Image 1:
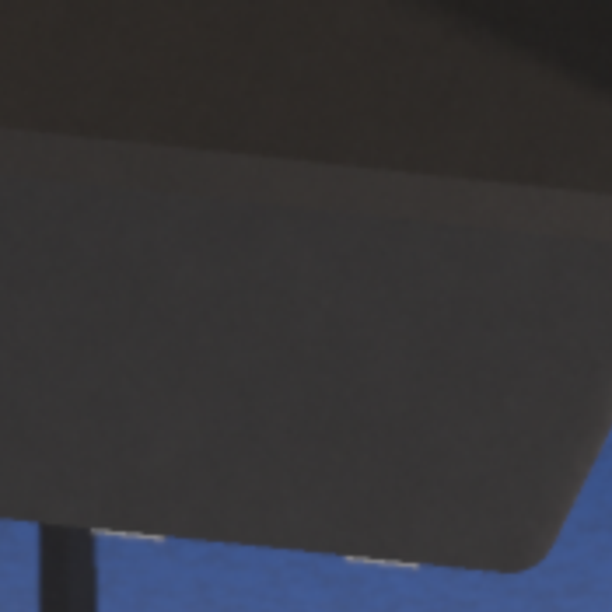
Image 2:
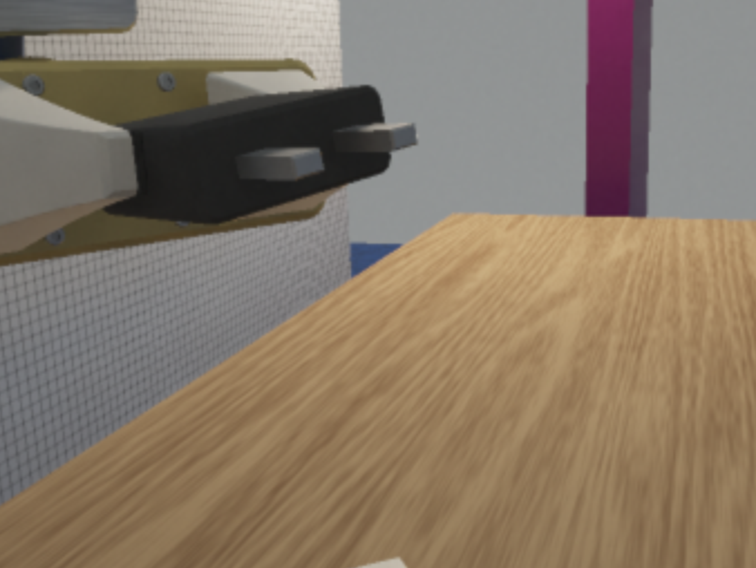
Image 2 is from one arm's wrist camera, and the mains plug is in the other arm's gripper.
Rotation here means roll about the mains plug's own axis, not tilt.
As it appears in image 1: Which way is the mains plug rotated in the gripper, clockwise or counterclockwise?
clockwise
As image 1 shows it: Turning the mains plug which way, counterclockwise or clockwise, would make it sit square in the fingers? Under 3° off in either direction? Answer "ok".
counterclockwise
